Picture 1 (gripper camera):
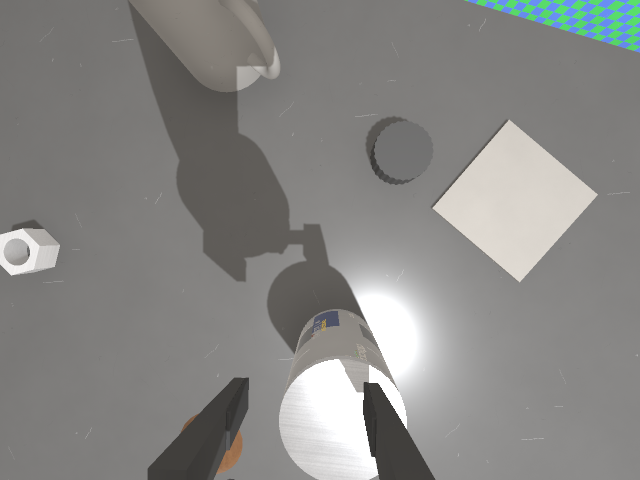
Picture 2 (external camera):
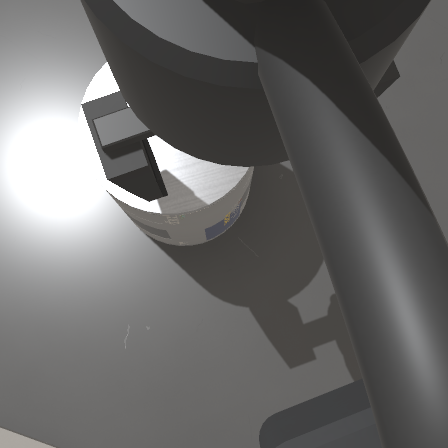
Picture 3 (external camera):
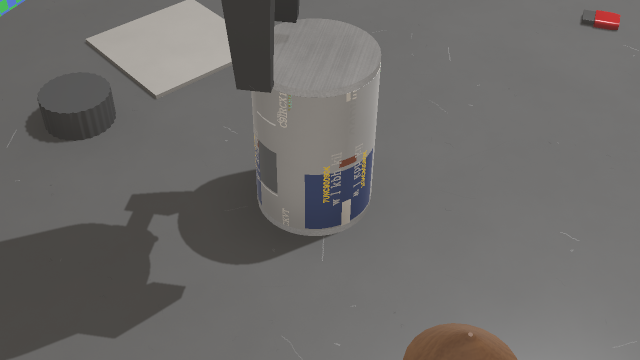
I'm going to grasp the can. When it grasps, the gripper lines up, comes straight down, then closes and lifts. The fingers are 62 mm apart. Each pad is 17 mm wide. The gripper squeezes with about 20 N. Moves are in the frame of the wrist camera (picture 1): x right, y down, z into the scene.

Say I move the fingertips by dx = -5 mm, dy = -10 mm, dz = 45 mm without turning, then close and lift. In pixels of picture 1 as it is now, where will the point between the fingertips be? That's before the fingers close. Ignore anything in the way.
(301, 346)

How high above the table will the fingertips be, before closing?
76 mm

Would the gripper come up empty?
Yes
